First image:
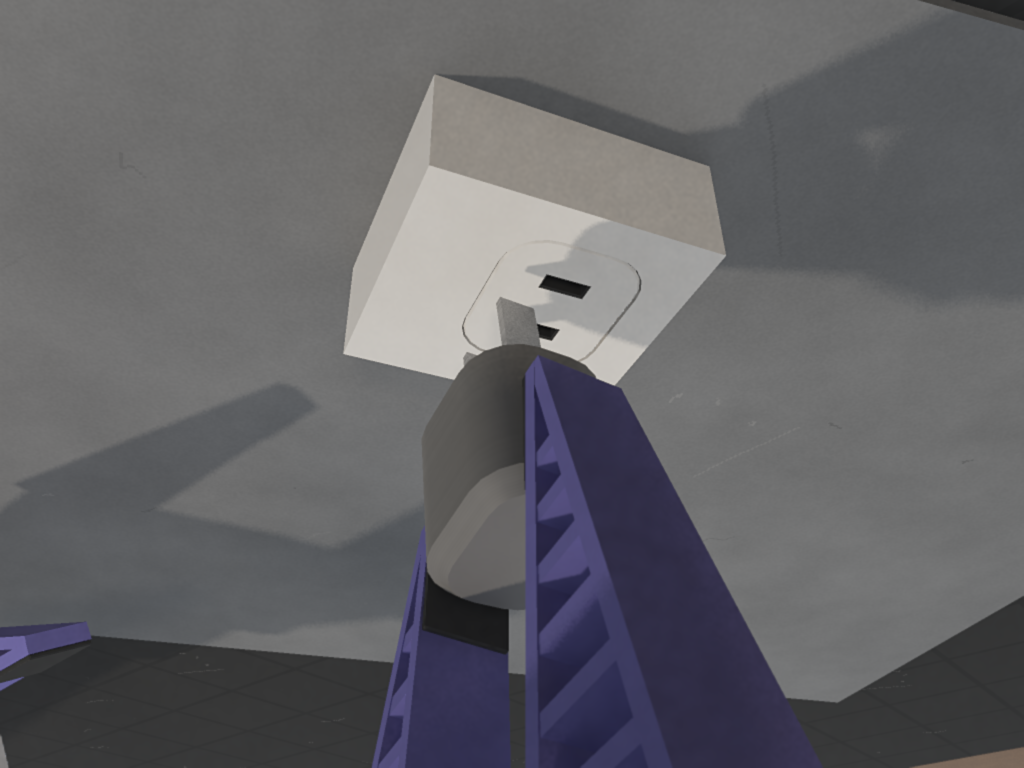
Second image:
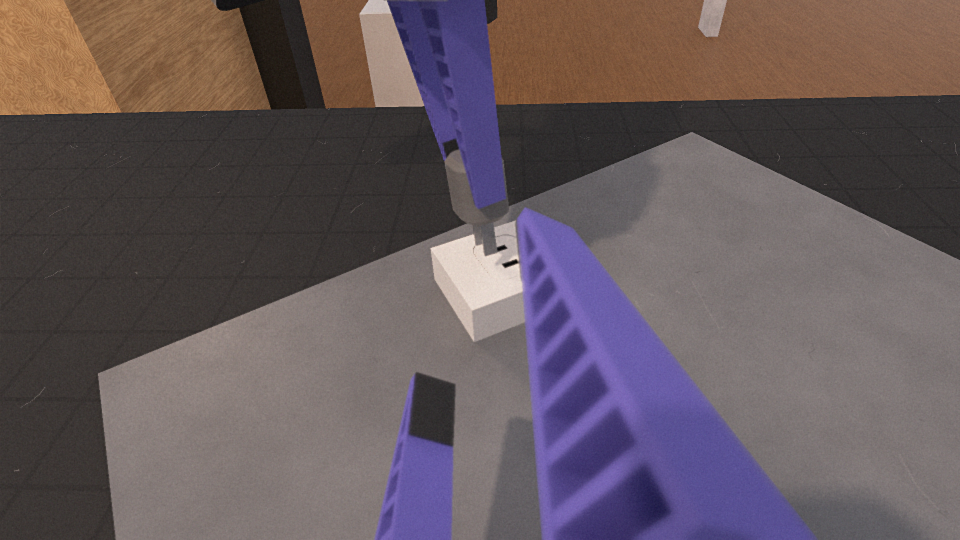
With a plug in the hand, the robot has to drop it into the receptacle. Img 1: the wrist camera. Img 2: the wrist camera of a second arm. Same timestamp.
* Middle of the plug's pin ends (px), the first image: (497,332)
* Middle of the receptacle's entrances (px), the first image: (549,309)
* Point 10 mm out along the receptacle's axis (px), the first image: (551,353)
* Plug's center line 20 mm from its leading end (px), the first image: (508,414)
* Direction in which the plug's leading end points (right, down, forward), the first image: [-0.10, -0.67, 0.74]
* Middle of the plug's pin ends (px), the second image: (486,249)
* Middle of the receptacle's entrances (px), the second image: (504,256)
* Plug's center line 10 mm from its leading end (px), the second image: (483,230)
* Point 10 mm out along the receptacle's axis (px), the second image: (504,240)
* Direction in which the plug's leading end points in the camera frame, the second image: [0.14, 0.86, 0.49]
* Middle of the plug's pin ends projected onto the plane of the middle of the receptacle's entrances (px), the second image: (486,262)
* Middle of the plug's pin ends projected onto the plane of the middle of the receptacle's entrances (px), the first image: (497,295)
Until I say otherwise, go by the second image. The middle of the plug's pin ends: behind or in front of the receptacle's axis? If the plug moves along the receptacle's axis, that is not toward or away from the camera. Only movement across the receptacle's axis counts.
In front
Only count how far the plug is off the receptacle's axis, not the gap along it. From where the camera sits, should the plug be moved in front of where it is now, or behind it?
behind
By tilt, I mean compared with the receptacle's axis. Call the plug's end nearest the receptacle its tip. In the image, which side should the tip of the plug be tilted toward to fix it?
Left
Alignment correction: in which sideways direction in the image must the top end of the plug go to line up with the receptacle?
Right
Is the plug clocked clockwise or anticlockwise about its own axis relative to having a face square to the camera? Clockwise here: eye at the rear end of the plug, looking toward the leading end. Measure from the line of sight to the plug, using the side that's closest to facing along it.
Anticlockwise
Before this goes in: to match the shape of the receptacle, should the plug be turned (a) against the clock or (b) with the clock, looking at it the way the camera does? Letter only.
a
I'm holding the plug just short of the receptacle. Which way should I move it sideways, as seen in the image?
Right.
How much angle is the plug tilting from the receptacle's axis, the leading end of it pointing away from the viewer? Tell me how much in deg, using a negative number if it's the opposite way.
-12
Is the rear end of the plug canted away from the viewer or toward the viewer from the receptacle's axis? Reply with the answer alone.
Away
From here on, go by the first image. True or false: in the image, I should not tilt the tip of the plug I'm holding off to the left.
True
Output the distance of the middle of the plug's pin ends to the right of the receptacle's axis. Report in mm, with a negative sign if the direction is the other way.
-9.0
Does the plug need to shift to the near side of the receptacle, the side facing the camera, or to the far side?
far
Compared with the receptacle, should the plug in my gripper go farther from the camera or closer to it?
It should go farther from the camera.
